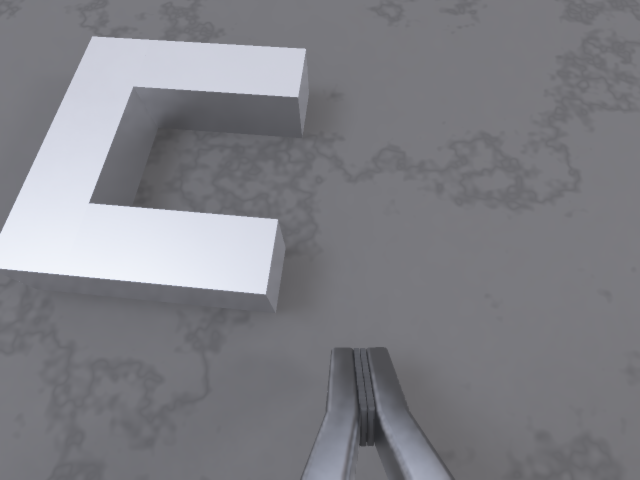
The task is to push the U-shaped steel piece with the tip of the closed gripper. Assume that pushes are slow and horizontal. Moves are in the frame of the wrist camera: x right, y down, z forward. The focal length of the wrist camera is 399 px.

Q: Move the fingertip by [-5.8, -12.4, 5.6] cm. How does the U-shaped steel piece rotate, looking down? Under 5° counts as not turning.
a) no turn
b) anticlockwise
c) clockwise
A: b

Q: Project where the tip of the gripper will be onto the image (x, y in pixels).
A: [225, 65]

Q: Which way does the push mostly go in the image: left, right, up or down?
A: up

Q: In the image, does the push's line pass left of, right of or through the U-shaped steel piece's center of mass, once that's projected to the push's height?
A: Right of it
